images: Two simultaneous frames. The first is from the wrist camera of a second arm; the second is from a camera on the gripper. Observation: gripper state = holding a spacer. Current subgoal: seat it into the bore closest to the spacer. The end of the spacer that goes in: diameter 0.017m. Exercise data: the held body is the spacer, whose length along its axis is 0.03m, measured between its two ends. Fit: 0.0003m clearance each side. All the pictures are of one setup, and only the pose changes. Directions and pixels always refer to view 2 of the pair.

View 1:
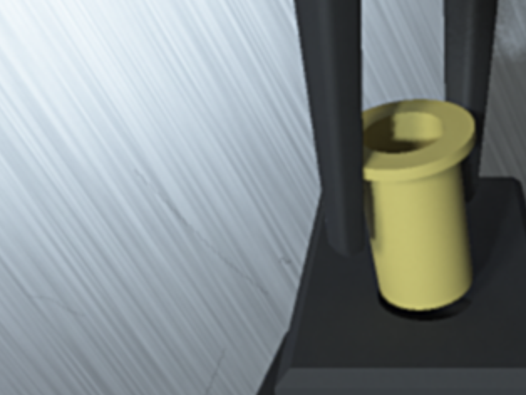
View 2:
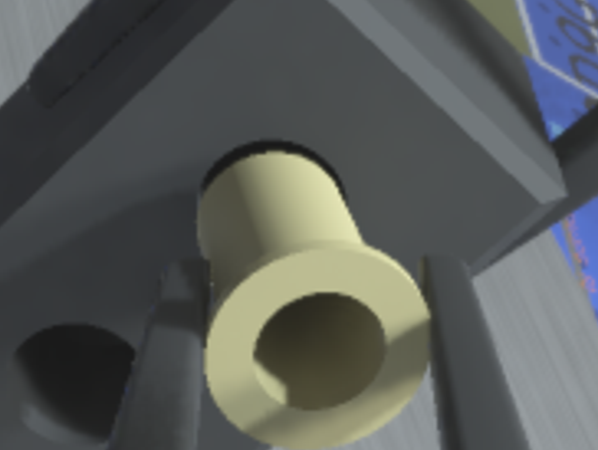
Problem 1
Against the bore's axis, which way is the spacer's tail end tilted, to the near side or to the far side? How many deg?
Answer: 1 degree to the near side

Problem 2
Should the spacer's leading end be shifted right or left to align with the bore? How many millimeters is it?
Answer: 0 mm

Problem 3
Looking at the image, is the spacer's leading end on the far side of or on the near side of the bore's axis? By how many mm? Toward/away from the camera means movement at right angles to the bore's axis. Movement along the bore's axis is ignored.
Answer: 0 mm

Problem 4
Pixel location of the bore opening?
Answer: [272, 208]

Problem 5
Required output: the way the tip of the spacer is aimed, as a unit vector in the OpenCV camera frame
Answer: [-0.19, -0.43, 0.88]

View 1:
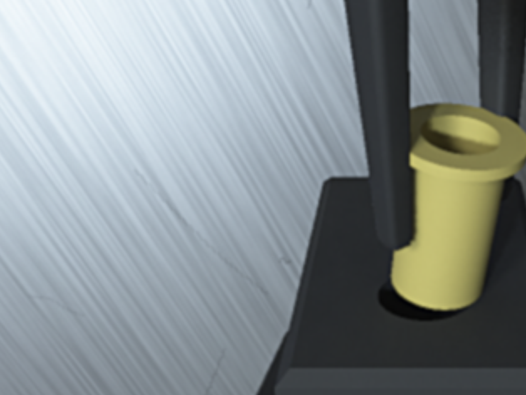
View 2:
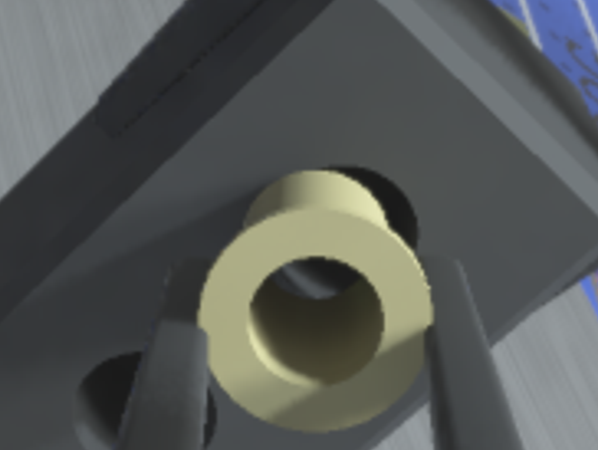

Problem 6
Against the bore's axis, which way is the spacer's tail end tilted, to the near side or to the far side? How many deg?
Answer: 9 degrees to the near side

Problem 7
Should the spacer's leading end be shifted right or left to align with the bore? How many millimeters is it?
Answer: 3 mm right

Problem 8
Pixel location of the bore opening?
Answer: [342, 235]

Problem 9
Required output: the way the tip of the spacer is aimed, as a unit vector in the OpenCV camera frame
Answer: [-0.01, -0.24, 0.97]

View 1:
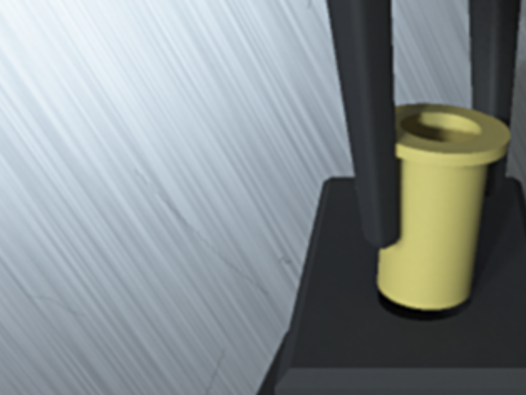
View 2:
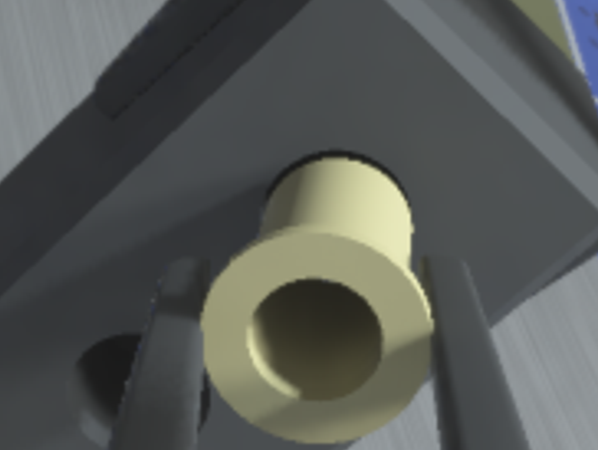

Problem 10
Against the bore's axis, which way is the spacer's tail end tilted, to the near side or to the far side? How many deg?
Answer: 3 degrees to the near side

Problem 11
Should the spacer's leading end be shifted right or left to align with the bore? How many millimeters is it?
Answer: 0 mm

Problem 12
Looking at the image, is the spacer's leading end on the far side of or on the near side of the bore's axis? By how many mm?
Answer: 0 mm

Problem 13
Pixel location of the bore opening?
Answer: [336, 219]

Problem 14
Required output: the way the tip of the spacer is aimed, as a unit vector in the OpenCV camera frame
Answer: [0.08, -0.36, 0.93]

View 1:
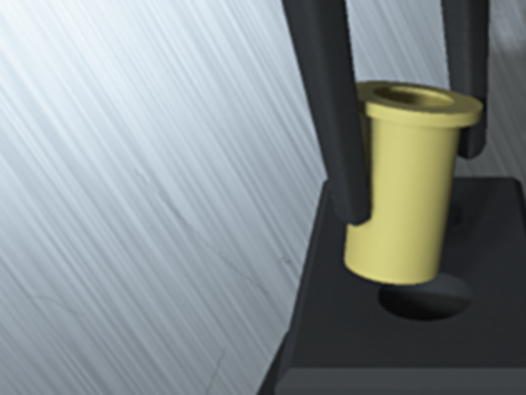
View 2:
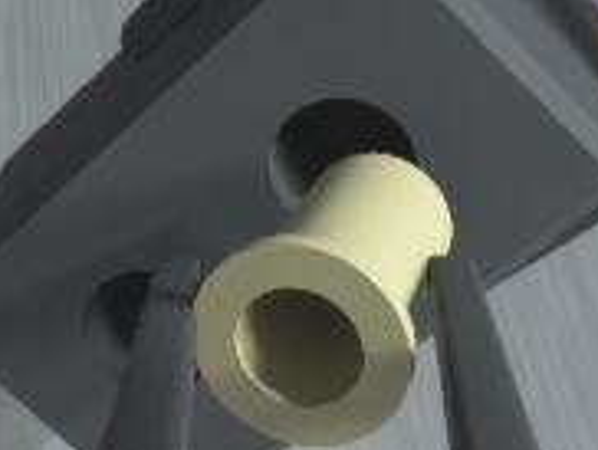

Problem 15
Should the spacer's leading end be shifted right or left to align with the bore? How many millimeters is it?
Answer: 5 mm left

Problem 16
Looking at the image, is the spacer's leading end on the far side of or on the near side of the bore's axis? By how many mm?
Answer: 2 mm to the far side

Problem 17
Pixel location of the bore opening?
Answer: [343, 167]

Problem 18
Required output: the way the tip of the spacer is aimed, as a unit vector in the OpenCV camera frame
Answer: [0.29, -0.41, 0.87]
